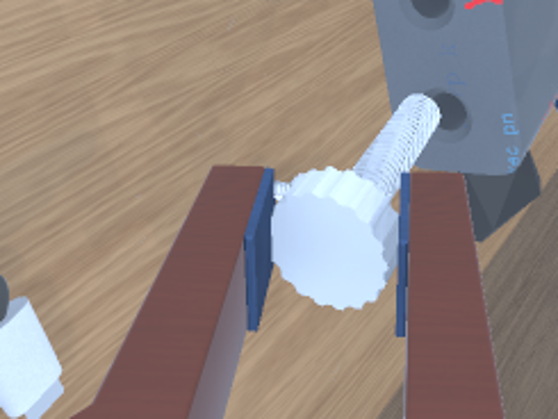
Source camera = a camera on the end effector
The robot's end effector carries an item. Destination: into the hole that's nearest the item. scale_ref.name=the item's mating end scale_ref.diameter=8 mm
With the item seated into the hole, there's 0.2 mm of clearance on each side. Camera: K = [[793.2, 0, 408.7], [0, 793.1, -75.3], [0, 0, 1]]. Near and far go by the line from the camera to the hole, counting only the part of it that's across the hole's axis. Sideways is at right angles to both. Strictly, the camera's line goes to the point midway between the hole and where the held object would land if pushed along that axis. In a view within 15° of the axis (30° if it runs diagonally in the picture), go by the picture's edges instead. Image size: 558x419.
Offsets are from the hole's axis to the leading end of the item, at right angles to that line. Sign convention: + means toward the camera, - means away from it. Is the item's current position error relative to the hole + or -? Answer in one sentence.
The error is +.

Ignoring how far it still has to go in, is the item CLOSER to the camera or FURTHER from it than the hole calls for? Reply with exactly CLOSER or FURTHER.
CLOSER

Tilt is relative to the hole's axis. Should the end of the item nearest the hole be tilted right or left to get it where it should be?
right

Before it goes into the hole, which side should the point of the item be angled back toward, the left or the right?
It should be angled back toward the right.
